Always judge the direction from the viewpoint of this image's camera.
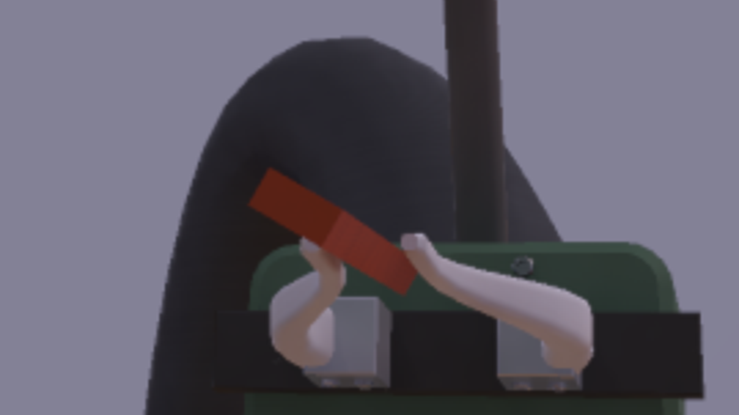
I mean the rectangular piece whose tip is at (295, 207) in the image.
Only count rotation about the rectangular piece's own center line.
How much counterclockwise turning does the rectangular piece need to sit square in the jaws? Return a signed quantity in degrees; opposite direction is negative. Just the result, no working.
+30
